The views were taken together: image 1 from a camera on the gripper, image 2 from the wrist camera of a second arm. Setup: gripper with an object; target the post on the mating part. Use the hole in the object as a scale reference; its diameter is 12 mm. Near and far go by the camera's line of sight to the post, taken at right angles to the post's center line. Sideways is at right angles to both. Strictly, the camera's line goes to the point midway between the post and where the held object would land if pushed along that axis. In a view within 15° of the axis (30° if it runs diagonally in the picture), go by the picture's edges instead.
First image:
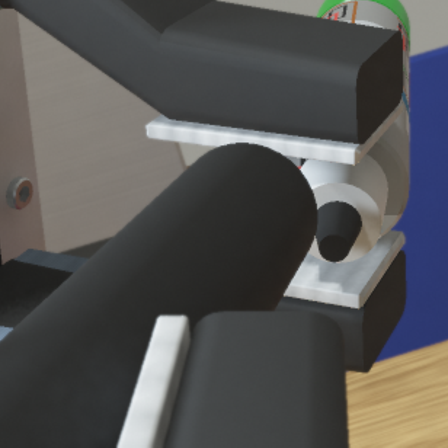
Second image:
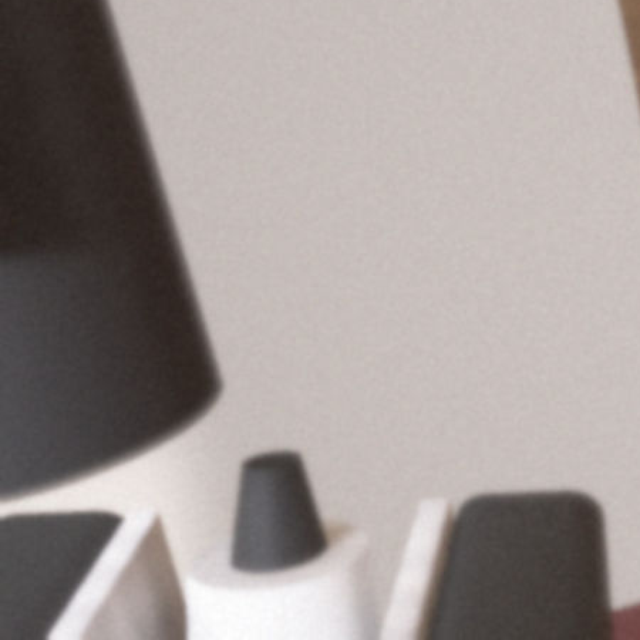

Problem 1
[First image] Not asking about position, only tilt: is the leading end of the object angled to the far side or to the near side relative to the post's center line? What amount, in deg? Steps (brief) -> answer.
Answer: Leading end at (247, 212)
30 mm back along its center line: (142, 342)
If it were straight, that would be at (193, 392)
The difference has a component of 35.1 px to the near side
At about 11.18 px/mm, that's 35.1 / 11.18 = 3.1 mm
Its back end leans asin(3.1 / 30) = 6° that way, so its leading end points to the far side
Answer: far side, 6 degrees
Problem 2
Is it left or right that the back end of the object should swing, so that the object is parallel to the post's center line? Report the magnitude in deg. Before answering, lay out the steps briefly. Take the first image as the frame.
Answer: Leading end at (247, 212)
30 mm back along its center line: (142, 342)
If it were straight, that would be at (193, 392)
The difference has a component of 59.4 px left
At about 13.13 px/mm, that's 59.4 / 13.13 = 4.5 mm
Its back end leans asin(4.5 / 30) = 9° that way, so its leading end points right
Answer: right, 9 degrees
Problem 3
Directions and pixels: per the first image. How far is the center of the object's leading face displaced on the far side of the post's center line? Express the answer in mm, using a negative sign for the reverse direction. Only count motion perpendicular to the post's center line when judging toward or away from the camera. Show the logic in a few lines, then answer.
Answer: The first image: leading end at (247, 212), post at (334, 248)
The second image: leading end at (71, 435), post at (271, 459)
Let g be the gap along the axis, d the offset away from the first image's camera, and s the offset to the right in the first image
s ≈ -9.7 mm
In the first image it looks -2.5 mm out along the axis: 0.49 g + 0.87 d + 0.07 s = -2.5
In the second image it looks 2.7 mm out along the axis: 0.95 g - 0.17 d + 0.25 s = 2.7
Solving: g = 4.6 mm, d = -4.7 mm
Answer: -4.7
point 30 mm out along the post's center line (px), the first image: (310, 428)
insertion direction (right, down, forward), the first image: [0.02, -0.29, 0.96]
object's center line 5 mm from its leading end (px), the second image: (39, 344)
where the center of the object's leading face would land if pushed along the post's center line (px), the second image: (80, 521)
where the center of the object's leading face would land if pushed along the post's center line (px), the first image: (253, 192)
